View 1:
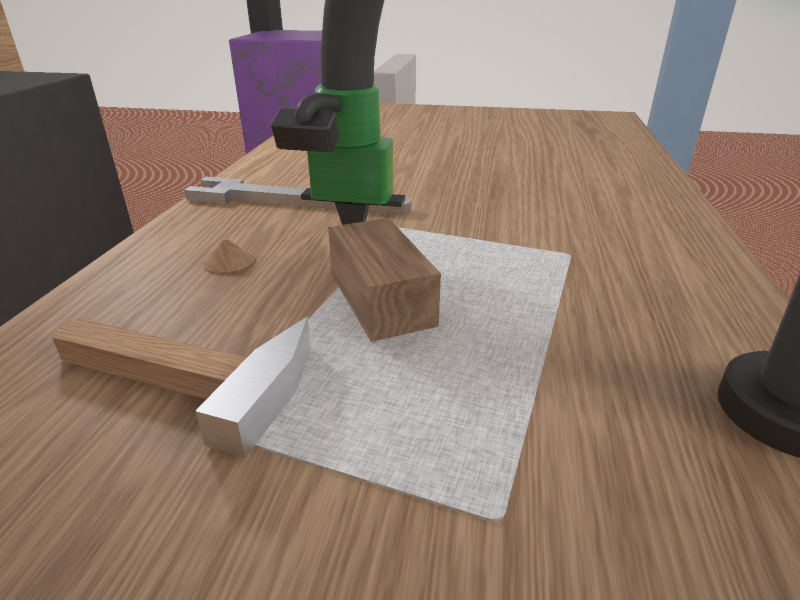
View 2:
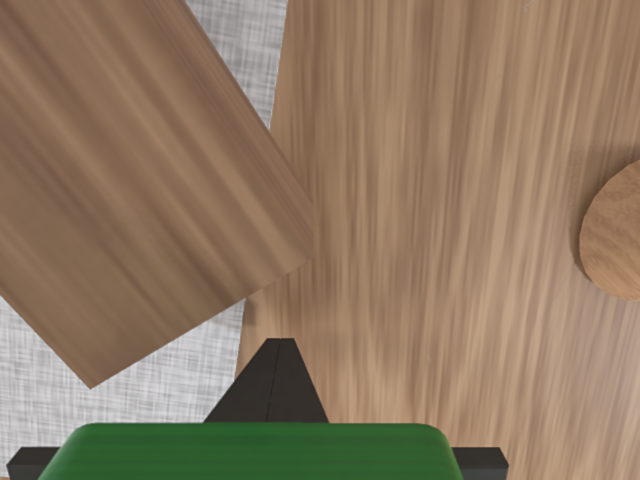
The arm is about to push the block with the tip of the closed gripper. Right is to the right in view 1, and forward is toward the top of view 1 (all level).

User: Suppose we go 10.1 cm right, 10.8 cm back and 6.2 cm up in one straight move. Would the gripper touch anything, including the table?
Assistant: Yes.
